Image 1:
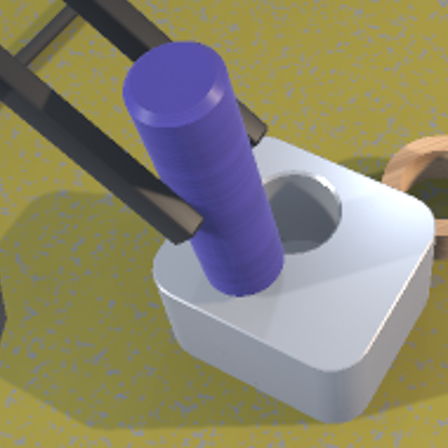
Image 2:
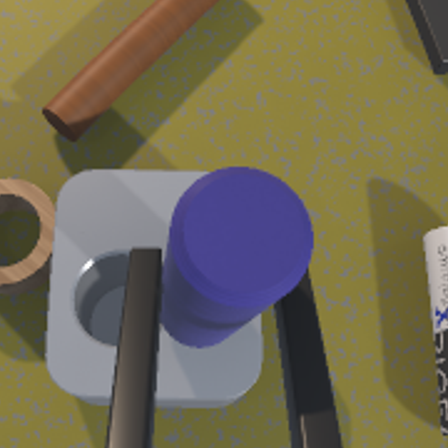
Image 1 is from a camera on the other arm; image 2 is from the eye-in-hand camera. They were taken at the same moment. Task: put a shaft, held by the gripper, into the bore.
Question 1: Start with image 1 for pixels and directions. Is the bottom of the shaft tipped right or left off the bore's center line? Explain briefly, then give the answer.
Bottom at (245, 263)
50 mm back along its center line: (205, 161)
If it were straight, that would be at (223, 157)
The difference has a component of 18.6 px left
At about 4.27 px/mm, that's 18.6 / 4.27 = 4.4 mm
Its tail end leans asin(4.4 / 50) = 5° that way, so its bottom points right
Final answer: Right
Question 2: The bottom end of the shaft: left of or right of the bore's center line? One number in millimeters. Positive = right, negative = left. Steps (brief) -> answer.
Bottom at (245, 263), bore at (292, 211)
Gap along the axis ≈ 2.1 mm
Pushed straight in, it lands at (245, 267)
Its miss has a component of 54.6 px left
Scale that way ≈ 3.55 px/mm
Offset = 54.6 / 3.55 = 15.4 mm
Final answer: -15.4
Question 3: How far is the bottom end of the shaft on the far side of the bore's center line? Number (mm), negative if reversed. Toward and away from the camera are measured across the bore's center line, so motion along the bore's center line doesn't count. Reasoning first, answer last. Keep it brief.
Image 1: bottom at (245, 263), bore at (292, 211)
Image 2: bottom at (198, 307), bore at (120, 298)
Let g be the gap along the axis, d the offset away from image 1's camera, and s the offset to the right in image 1
s ≈ -15.4 mm
In image 1 it looks -12.7 mm out along the axis: 0.54 g + 0.84 d + 0.04 s = -12.7
In image 2 it looks 19.2 mm across the axis (right is positive): -0.96 d - 0.26 s = 19.2
Solving: g = 2.2 mm, d = -15.8 mm
Final answer: -15.8
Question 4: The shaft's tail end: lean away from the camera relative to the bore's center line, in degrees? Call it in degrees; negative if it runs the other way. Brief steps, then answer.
Bottom at (245, 263)
50 mm back along its center line: (205, 161)
If it were straight, that would be at (223, 157)
The difference has a component of 0.2 px toward the camera
At about 3.49 px/mm, that's 0.2 / 3.49 = 0.1 mm
Its tail end leans asin(0.1 / 50) = 0° that way
Final answer: 0
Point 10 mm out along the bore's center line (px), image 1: (290, 192)
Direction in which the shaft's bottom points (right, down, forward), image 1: [0.17, 0.44, 0.88]
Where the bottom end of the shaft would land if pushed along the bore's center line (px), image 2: (198, 308)
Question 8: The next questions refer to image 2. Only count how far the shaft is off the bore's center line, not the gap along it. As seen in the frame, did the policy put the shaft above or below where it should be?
Below
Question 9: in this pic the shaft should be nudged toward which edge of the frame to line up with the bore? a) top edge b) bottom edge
a
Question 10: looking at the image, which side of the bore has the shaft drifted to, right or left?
right
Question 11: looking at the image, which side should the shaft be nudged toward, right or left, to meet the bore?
left
